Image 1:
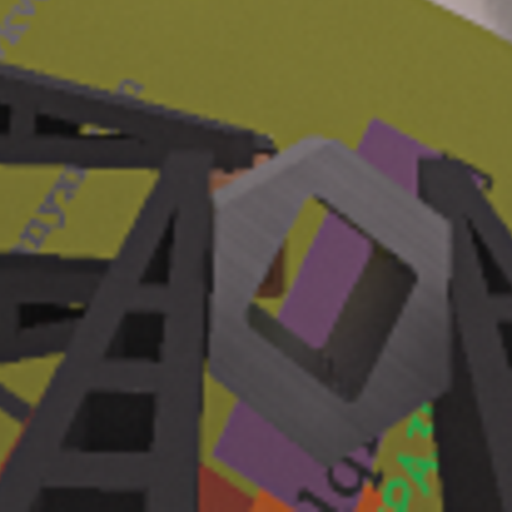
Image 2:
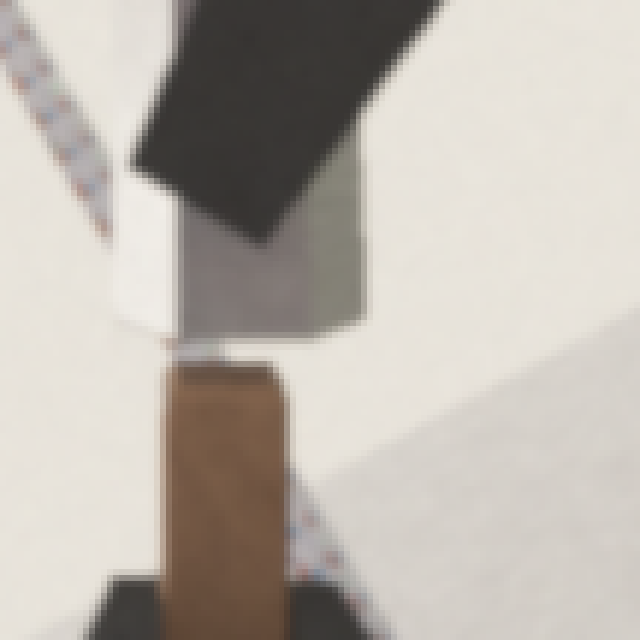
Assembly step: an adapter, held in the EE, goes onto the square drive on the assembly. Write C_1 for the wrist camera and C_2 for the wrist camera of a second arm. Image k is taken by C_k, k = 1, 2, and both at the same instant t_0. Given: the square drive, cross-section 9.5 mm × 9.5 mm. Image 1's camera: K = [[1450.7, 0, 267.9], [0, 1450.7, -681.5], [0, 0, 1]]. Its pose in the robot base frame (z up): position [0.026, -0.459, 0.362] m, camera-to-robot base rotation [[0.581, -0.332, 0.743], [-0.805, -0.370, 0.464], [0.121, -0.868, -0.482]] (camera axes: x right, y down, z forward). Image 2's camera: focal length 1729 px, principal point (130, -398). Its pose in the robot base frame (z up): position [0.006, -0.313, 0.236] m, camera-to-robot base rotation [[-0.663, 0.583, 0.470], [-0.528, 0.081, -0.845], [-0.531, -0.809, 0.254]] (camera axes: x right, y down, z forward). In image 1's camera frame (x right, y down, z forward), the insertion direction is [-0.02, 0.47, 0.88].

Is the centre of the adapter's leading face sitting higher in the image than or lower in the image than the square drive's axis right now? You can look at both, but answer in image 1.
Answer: Lower

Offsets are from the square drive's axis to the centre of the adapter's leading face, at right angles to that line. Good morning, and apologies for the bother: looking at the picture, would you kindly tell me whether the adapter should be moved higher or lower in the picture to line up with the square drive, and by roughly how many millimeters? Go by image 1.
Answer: Higher, by 1.8 mm

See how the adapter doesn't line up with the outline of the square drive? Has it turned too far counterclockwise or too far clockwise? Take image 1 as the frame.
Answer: clockwise

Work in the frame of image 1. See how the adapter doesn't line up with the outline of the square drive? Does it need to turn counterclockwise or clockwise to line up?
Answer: counterclockwise

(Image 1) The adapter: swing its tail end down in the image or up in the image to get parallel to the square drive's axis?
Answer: Down

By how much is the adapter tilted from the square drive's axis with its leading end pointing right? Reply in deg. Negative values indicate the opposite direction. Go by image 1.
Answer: -1
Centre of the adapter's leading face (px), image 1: (302, 263)
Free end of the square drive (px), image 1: (237, 238)
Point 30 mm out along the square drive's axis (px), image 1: (238, 275)
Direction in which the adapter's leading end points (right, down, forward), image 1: [-0.05, 0.49, 0.87]
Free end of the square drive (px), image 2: (224, 373)
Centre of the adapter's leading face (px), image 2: (240, 321)
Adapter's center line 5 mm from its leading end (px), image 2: (239, 255)
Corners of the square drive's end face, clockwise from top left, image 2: (172, 360), (271, 362), (280, 386), (174, 384)
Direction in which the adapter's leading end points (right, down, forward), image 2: [0.01, 0.97, -0.22]
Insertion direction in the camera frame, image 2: [-0.02, 0.98, -0.20]
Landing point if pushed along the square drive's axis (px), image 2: (240, 355)
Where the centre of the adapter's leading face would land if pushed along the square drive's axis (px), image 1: (301, 260)

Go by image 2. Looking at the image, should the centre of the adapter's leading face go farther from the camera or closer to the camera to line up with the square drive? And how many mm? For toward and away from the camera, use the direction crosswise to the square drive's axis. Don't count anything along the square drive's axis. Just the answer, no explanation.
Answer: Closer, 6.3 mm
